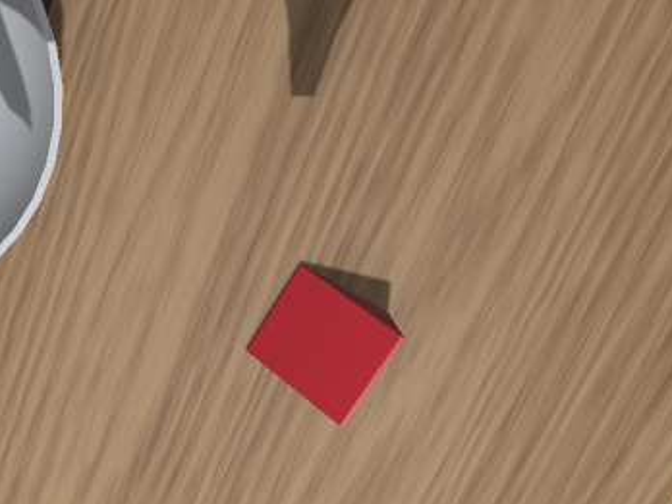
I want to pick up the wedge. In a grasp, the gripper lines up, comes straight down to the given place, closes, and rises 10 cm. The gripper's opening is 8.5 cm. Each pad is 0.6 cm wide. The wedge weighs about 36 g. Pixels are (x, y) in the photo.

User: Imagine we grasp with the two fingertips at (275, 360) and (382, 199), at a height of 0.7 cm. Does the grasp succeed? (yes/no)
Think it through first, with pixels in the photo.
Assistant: Way in: a finger hits the wedge at (281, 369).
Answer: no
